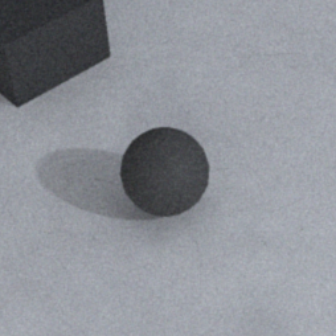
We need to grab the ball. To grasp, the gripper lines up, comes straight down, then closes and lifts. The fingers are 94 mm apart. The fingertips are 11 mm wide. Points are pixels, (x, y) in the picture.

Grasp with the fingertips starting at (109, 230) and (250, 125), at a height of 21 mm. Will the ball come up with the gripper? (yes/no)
yes
